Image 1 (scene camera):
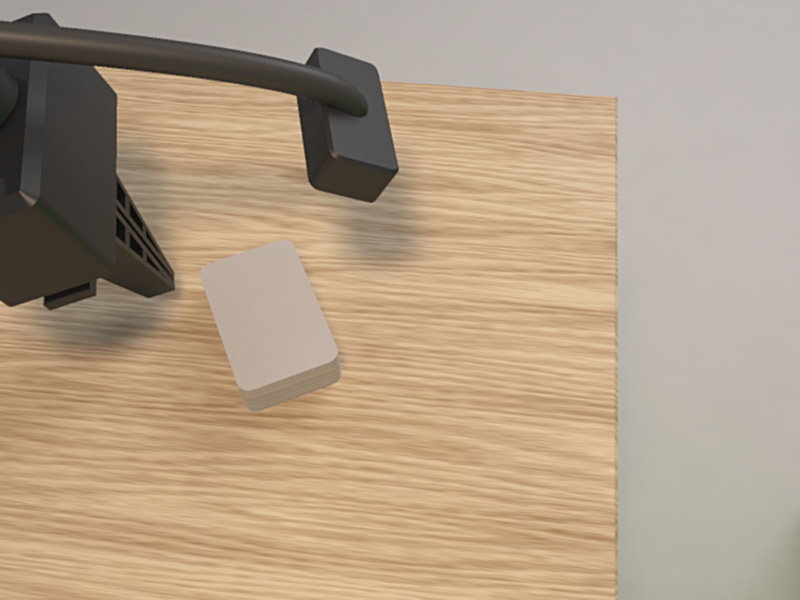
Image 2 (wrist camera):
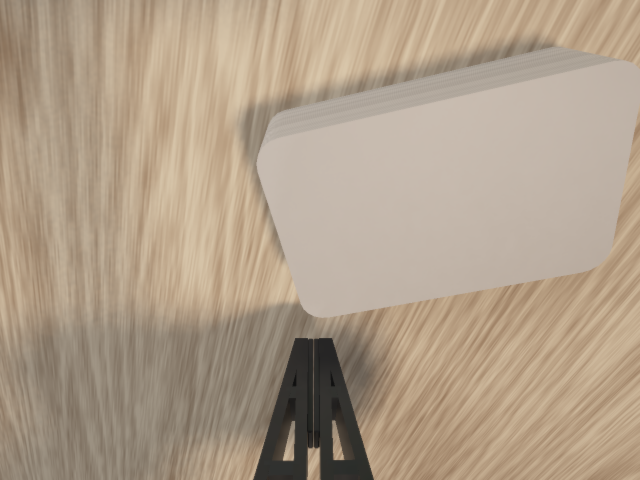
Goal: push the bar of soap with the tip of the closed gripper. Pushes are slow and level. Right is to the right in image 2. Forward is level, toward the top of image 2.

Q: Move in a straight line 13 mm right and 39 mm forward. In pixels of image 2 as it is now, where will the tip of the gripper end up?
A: [359, 247]

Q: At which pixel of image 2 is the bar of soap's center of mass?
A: [433, 191]

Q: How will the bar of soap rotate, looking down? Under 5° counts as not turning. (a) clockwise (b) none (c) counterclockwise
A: a

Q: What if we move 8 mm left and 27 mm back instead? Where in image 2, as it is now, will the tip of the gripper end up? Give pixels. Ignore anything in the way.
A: [292, 402]

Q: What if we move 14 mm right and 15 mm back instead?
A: [354, 379]

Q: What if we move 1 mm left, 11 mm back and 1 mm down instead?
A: [310, 369]

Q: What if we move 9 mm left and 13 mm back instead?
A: [288, 376]
